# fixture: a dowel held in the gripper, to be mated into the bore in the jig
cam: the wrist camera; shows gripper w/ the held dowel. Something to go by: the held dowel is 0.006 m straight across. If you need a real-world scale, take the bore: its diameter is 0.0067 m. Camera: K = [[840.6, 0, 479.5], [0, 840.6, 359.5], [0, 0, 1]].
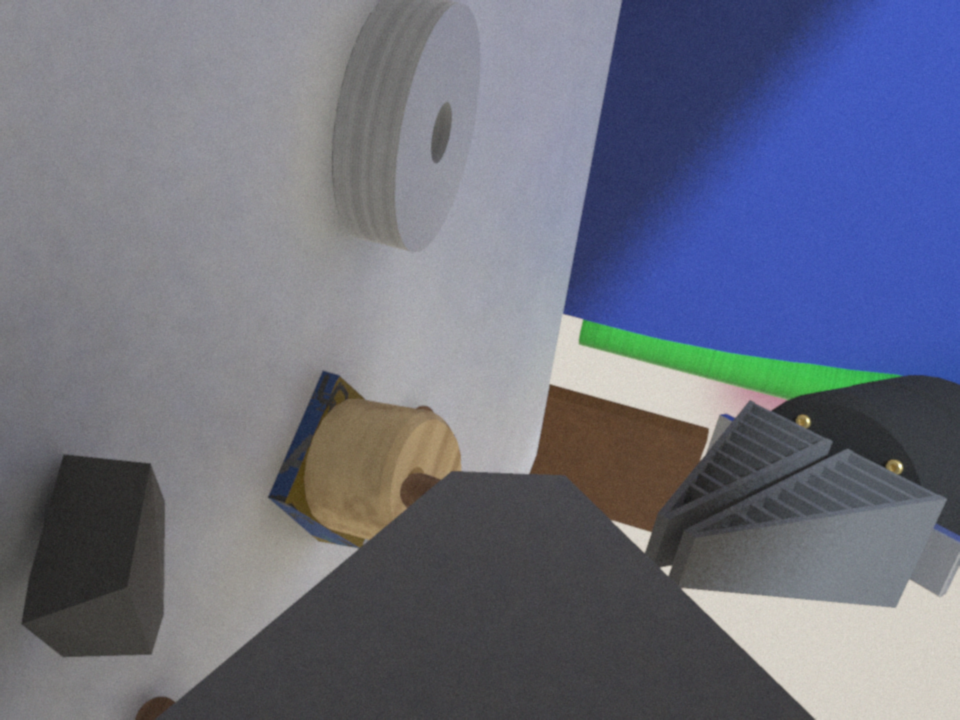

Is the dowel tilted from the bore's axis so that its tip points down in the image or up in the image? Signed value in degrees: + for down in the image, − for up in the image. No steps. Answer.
-7
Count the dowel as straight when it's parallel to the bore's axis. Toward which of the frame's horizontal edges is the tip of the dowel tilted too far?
Toward the top edge
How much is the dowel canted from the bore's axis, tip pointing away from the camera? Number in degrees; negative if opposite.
+2
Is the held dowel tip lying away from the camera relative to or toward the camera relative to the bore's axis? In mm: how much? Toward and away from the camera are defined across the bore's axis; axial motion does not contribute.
toward, 11.9 mm
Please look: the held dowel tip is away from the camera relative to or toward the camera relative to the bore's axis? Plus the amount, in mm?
toward, 11.9 mm
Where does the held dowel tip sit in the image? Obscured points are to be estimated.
(404,486)
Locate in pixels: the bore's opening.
(414,486)
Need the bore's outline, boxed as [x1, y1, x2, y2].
[404, 467, 425, 505]
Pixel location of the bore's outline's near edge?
(405,484)
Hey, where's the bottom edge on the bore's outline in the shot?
(410,505)
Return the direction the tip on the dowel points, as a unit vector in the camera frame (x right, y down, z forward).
[-0.83, -0.22, 0.51]
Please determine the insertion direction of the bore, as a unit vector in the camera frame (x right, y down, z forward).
[-0.88, -0.12, 0.46]
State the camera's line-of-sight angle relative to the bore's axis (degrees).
60°
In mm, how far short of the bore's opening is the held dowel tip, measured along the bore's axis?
5.1 mm
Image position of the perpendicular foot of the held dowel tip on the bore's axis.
(440,492)
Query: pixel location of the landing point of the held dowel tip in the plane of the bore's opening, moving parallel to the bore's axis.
(377,480)
